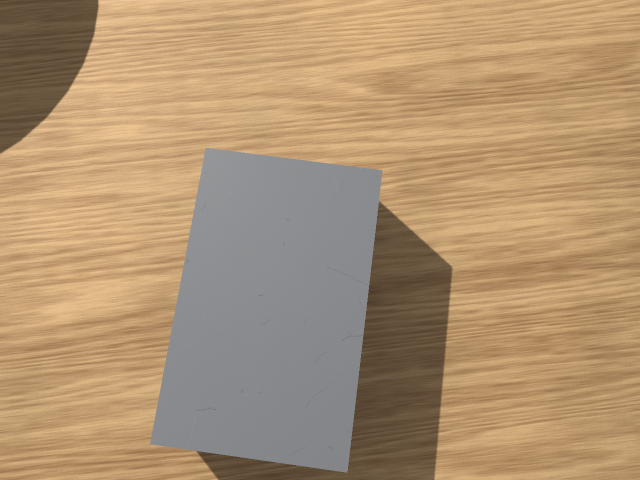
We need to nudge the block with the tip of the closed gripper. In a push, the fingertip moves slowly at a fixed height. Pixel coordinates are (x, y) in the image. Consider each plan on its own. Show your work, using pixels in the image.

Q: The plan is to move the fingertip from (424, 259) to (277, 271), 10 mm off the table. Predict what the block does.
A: Center of mass: (276, 303)
Looking along the push, its line passes 12 mm right of the center of mass.
Pushing on the right turns it counterclockwise.
Answer: It slides, and turns counterclockwise by about 15° (seen from above).

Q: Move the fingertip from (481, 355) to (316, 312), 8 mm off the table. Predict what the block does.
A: Center of mass: (276, 303)
Looking along the push, its line passes 1 mm right of the center of mass.
That leaves almost no lever to turn it.
Answer: It slides along with almost no turn.

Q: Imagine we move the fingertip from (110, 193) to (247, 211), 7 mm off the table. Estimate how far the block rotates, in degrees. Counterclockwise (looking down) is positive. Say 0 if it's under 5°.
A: Center of mass: (276, 303)
Looking along the push, its line passes 35 mm left of the center of mass.
Pushing on the left turns it clockwise.
Answer: -18

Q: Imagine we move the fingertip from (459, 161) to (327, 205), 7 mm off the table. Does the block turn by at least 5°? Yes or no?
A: Center of mass: (276, 303)
Looking along the push, its line passes 31 mm right of the center of mass.
Pushing on the right turns it counterclockwise.
Answer: Yes

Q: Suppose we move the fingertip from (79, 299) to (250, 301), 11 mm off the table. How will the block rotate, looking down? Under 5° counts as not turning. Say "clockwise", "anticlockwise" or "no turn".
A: Center of mass: (276, 303)
Looking along the push, its line passes 1 mm left of the center of mass.
That leaves almost no lever to turn it.
Answer: no turn

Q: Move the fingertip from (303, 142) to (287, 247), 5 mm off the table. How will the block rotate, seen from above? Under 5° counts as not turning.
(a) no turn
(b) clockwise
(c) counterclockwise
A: Center of mass: (276, 303)
The line of the push goes through the center of mass.
That leaves almost no lever to turn it.
Answer: a
